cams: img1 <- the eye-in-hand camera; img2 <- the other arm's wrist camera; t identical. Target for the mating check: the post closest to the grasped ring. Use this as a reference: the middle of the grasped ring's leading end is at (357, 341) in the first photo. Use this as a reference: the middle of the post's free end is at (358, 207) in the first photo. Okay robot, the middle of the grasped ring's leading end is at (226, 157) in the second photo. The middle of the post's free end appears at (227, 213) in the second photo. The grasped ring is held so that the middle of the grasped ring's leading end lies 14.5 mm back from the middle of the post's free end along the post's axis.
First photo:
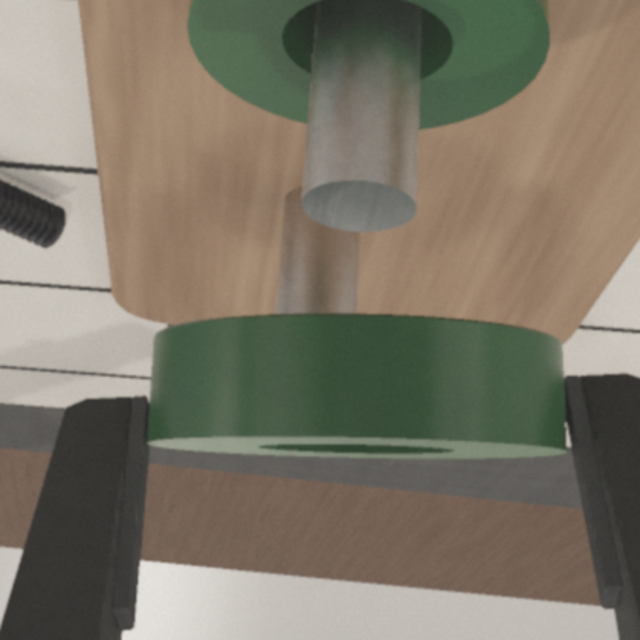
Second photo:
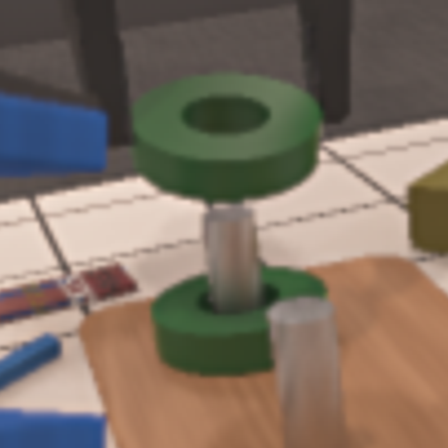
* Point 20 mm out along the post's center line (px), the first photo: (350, 382)
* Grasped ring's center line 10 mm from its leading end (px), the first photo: (356, 439)
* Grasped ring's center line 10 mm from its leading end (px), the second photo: (225, 118)
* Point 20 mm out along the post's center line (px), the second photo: (217, 132)
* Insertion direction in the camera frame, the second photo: [0.11, 0.92, 0.37]
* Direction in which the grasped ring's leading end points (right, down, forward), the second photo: [0.00, 0.83, 0.56]
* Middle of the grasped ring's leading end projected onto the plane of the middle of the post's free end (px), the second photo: (233, 216)
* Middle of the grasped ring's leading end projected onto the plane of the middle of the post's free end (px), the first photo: (363, 218)
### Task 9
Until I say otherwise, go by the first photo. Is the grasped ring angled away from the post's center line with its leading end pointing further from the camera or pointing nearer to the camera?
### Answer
Nearer
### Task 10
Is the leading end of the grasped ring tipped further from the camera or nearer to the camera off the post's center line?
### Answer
Nearer
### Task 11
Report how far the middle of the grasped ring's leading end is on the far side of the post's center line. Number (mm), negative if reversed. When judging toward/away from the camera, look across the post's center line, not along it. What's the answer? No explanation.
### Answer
2.9
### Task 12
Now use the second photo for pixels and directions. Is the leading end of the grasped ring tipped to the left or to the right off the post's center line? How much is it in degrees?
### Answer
Left, 5.8°
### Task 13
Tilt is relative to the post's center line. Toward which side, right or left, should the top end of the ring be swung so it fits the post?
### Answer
left
